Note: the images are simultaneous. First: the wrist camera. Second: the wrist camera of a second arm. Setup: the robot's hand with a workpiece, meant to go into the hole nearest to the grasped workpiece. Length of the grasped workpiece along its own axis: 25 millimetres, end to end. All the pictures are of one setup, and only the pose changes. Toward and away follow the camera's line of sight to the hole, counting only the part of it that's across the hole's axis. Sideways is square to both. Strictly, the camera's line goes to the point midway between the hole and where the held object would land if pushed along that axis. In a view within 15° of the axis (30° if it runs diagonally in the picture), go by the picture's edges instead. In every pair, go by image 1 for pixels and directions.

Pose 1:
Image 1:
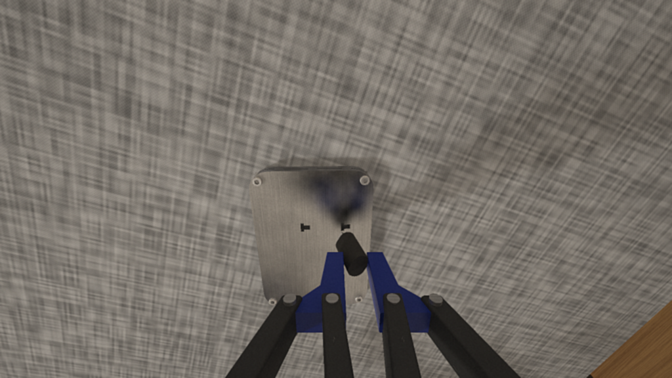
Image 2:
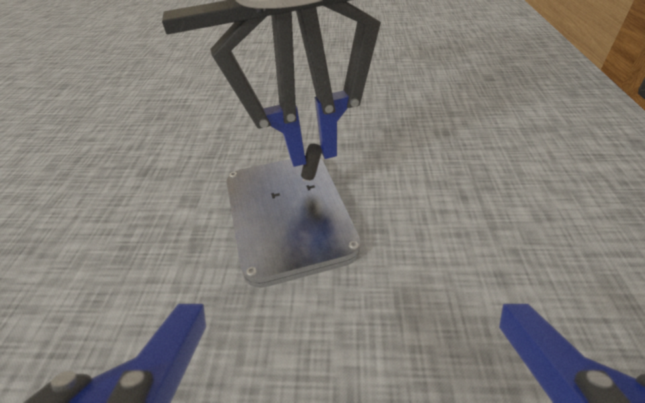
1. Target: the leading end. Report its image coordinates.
[342, 236]

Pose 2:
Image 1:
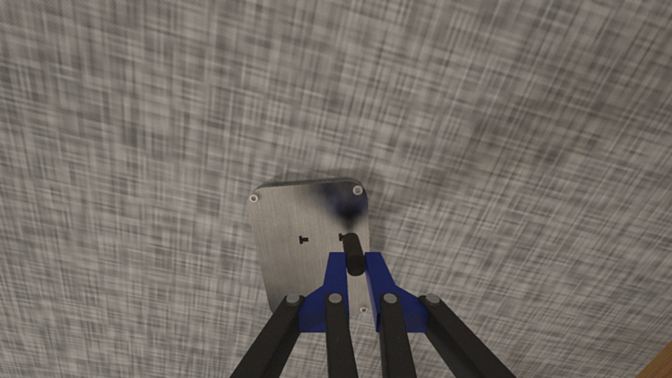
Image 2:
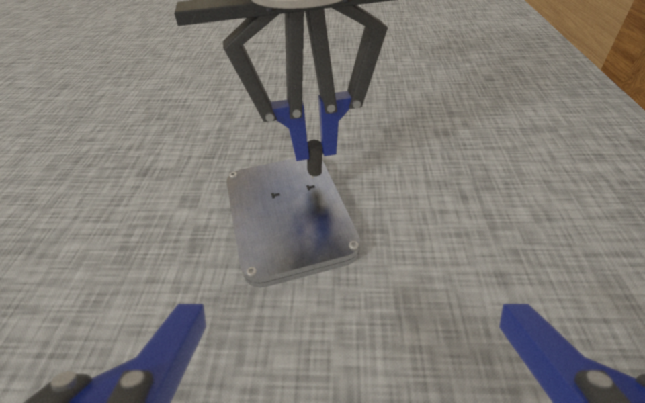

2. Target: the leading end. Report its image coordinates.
[349, 237]

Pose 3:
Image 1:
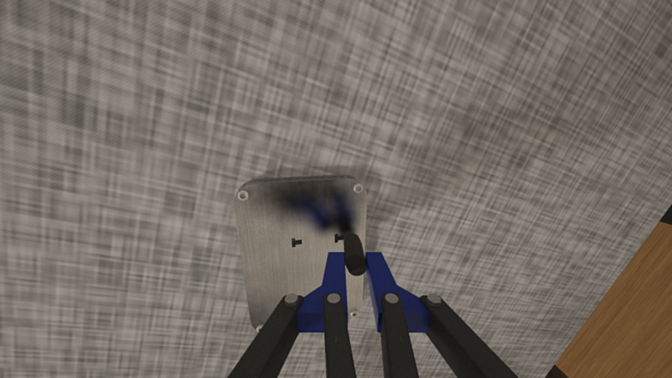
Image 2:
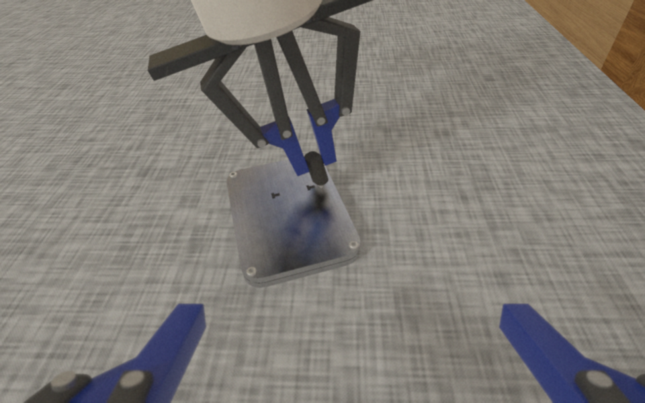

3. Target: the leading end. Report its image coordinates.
[352, 238]

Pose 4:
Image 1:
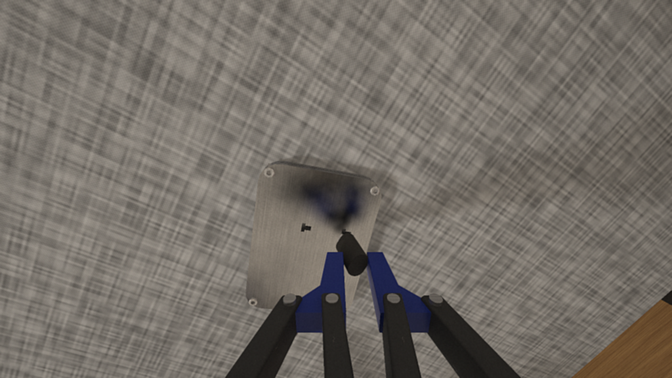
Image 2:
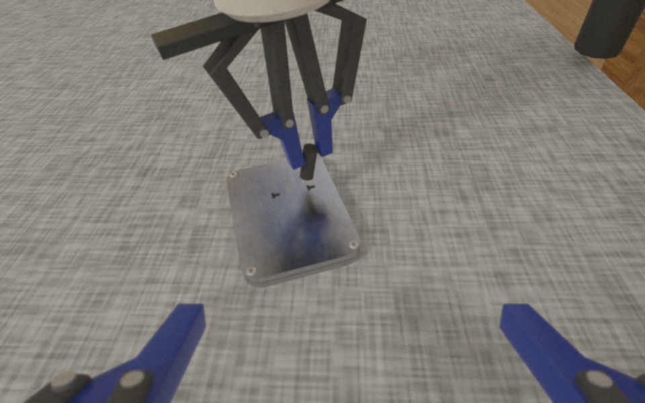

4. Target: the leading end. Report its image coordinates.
[342, 238]

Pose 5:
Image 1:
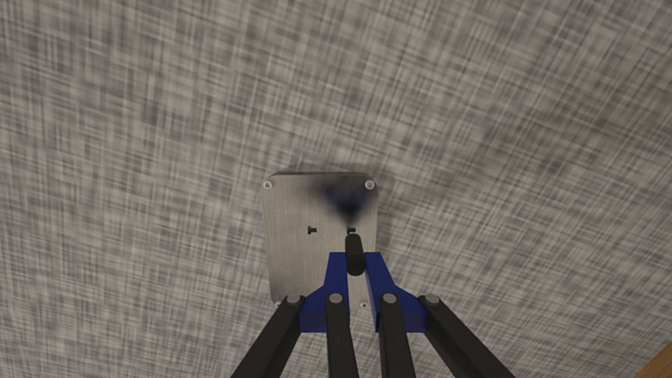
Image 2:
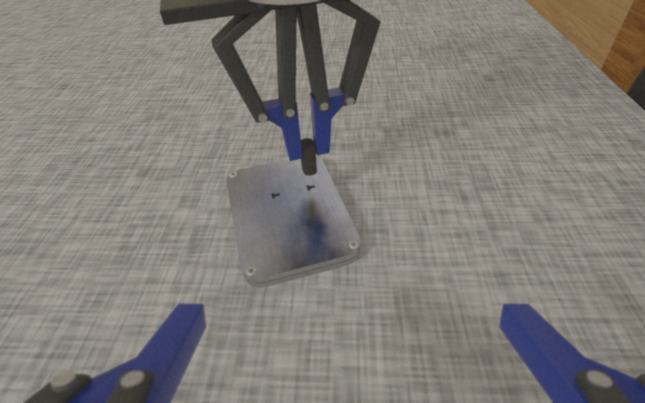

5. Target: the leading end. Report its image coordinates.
[352, 238]

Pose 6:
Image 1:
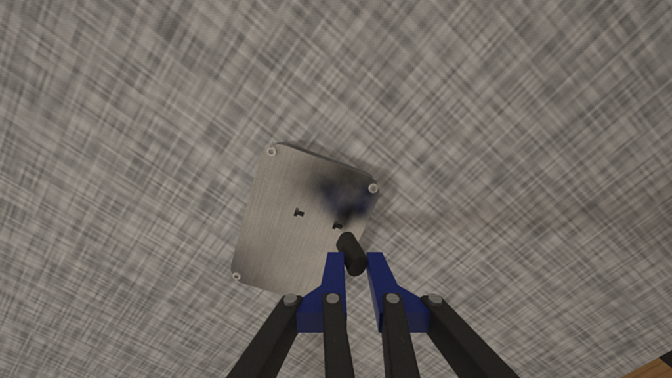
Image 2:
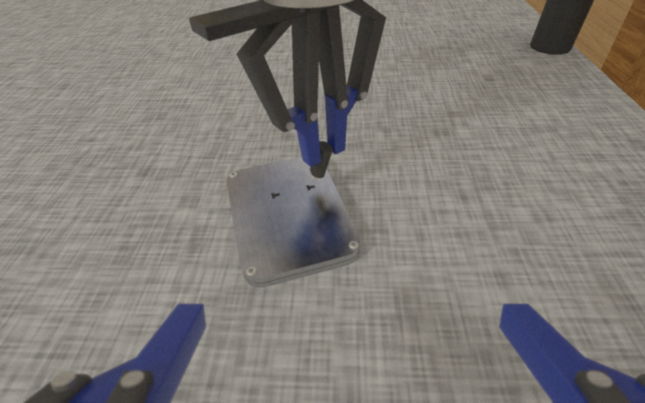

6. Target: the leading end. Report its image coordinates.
[342, 235]
